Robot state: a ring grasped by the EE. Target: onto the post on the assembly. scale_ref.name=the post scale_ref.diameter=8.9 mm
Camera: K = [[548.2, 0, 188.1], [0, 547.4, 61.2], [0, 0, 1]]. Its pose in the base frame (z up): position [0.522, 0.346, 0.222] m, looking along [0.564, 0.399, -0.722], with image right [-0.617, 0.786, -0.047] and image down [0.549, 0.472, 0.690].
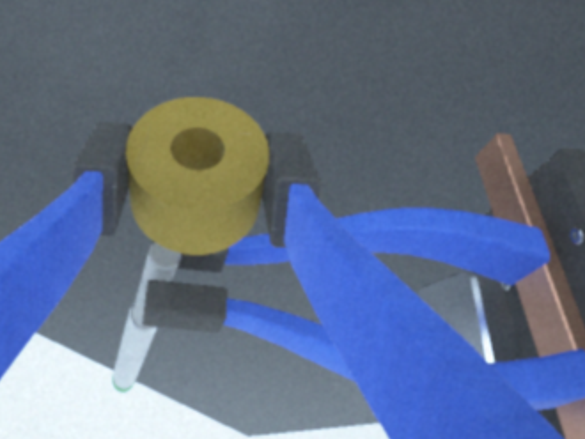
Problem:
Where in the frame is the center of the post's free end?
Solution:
(165, 253)
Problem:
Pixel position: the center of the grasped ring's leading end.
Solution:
(195, 195)
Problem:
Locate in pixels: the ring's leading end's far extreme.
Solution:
(212, 146)
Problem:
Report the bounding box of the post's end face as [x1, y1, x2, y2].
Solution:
[151, 239, 178, 267]
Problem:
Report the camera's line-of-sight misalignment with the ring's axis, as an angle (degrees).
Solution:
34°
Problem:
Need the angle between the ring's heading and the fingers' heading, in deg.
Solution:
63°
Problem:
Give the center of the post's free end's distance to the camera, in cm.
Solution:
16.2 cm
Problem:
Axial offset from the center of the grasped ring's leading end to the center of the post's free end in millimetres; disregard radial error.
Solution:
33 mm
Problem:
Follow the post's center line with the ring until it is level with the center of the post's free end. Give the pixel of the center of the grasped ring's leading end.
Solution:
(175, 249)
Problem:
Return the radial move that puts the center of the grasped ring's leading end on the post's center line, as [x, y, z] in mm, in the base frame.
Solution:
[1.4, -2.3, 1.3]
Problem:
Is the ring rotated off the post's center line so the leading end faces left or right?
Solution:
Right
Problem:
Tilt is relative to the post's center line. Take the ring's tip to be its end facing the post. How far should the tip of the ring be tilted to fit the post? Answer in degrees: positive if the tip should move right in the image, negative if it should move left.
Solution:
-9°
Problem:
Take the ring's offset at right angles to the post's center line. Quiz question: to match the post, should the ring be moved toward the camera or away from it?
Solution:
Toward it
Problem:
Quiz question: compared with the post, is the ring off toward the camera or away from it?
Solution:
Away from it
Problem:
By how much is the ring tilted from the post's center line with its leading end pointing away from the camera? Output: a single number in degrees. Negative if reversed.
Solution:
-4
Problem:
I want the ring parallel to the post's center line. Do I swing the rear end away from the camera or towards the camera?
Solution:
Towards
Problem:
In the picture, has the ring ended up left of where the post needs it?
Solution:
No
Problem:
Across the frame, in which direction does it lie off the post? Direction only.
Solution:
right
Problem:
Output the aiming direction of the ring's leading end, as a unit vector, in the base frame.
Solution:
[0.80, 0.60, 0.03]
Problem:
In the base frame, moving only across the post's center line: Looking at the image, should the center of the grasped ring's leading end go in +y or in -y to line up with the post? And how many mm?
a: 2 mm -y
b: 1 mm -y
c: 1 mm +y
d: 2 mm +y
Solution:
a
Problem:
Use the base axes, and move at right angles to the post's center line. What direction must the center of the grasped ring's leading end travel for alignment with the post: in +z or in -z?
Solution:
+z
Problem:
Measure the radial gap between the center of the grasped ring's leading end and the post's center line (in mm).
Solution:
3 mm
